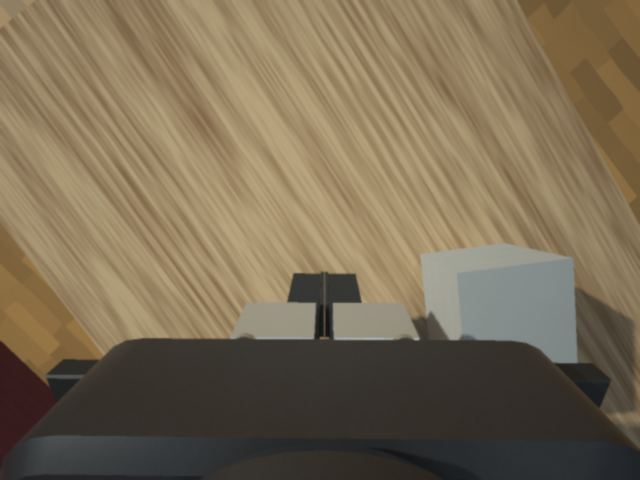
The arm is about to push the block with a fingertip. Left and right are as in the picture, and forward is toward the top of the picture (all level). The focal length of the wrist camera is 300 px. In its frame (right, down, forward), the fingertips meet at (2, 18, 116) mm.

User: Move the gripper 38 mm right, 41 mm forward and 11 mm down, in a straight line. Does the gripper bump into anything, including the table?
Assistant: No

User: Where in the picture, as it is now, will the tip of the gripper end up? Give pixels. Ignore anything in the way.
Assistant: (418, 180)

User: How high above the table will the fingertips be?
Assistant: 18 mm

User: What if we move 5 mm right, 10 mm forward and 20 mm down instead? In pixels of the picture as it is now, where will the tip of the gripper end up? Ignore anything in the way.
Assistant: (335, 251)

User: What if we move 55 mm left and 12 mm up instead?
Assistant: (166, 294)

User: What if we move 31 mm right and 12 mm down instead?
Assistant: (396, 279)
